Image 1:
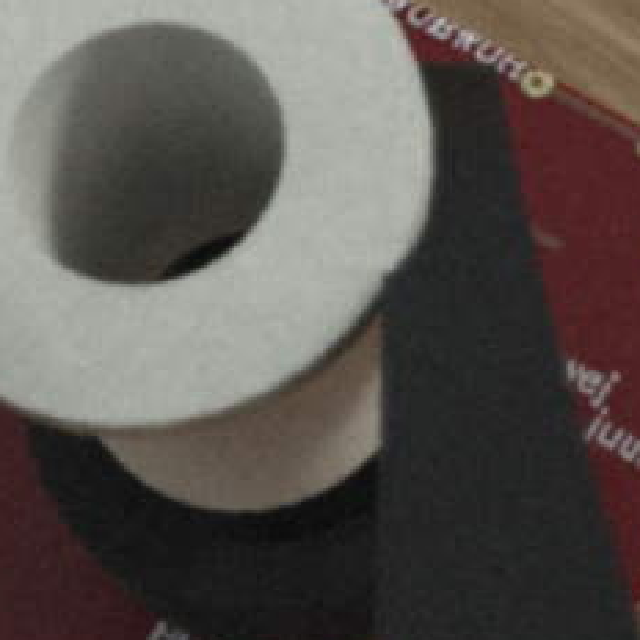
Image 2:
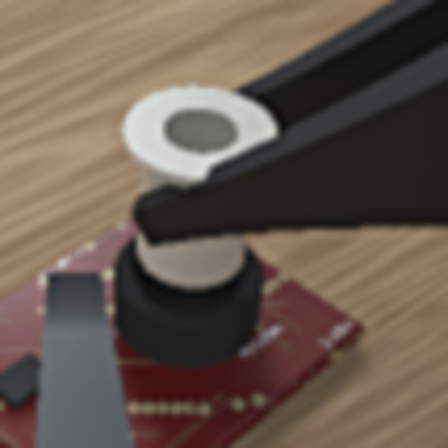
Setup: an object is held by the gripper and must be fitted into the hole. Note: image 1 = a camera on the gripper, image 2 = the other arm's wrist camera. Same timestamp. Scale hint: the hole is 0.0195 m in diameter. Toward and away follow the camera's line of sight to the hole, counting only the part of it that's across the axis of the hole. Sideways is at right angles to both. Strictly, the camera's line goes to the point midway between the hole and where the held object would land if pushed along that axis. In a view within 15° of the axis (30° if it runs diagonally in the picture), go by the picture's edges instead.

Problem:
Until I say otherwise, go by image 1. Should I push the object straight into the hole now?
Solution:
Yes. It's lined up and straight, so guide it straight in.
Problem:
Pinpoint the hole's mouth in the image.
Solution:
(264, 369)
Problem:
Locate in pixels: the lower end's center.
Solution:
(248, 341)
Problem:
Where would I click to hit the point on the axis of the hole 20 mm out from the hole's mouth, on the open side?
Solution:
(195, 243)
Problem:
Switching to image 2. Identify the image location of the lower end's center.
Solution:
(191, 250)
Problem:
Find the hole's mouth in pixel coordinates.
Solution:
(189, 270)
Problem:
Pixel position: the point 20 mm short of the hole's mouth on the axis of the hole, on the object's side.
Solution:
(196, 185)
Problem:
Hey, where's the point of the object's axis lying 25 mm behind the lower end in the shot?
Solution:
(200, 139)
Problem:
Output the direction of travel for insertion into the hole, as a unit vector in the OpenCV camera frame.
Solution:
[-0.01, 0.70, 0.71]
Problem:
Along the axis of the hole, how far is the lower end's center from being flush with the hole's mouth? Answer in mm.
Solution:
5.0 mm
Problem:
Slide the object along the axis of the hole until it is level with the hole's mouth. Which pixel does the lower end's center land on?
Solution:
(189, 270)
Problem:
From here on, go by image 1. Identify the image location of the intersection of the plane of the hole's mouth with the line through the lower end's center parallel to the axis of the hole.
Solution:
(264, 369)
